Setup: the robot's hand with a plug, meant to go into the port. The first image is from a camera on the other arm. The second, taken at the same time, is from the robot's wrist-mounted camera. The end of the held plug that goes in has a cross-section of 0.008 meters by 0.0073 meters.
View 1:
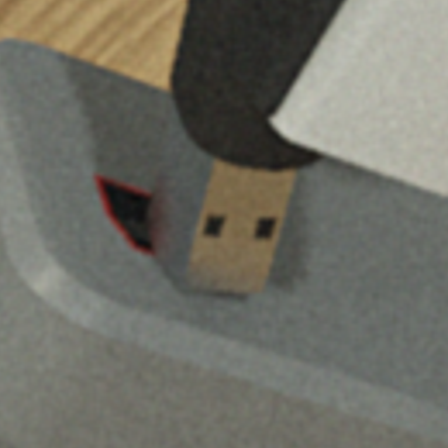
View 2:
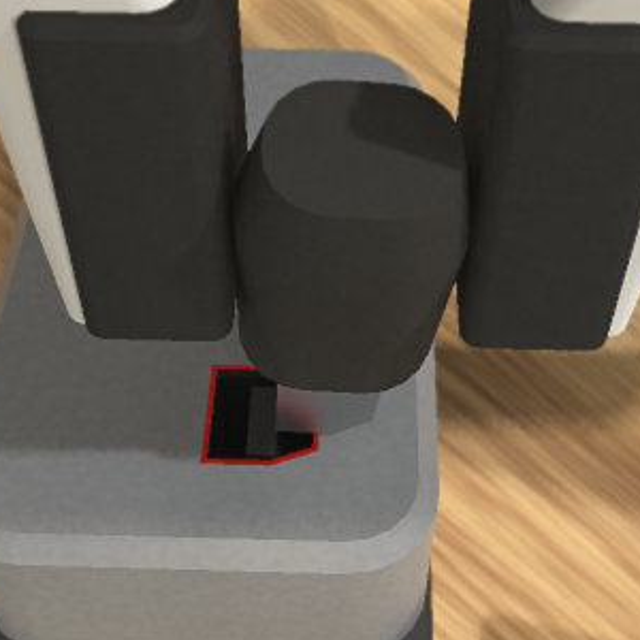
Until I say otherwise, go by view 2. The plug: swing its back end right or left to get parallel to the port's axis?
left
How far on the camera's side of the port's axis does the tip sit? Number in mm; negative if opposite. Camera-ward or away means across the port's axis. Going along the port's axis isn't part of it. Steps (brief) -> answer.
View 2: tip at [325, 384], port at [263, 414]
View 1: tip at [210, 260], port at [162, 227]
Let g be the gap along the axis, d the offset away from view 2's camera, and s the offset to the right in view 2
s ≈ 4.9 mm
In view 2 it looks 2.0 mm out along the axis: 0.59 g + 0.8 d - 0.04 s = 2.0
In view 1 it looks -0.2 mm out along the axis: 0.9 g + 0.22 d - 0.37 s = -0.2
Solving: g = 1.4 mm, d = 1.7 mm
Answer: -1.7
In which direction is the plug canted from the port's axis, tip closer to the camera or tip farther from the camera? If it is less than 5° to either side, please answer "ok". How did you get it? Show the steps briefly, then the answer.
If it were straight, the plug would be seen about 38° from end-on
It's seen about 20° from end-on
Its back end leans 38 - 20 = 18° closer to the camera, so its tip points farther from the camera
Answer: farther
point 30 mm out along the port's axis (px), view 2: [243, 101]
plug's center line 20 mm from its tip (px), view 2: [343, 272]
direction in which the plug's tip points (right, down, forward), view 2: [-0.06, 0.37, 0.93]
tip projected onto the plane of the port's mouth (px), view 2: [325, 394]
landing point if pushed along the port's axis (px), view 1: [201, 275]
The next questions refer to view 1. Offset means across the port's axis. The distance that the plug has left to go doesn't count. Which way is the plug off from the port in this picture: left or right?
right
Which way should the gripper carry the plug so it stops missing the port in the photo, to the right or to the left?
It should carry it to the left.
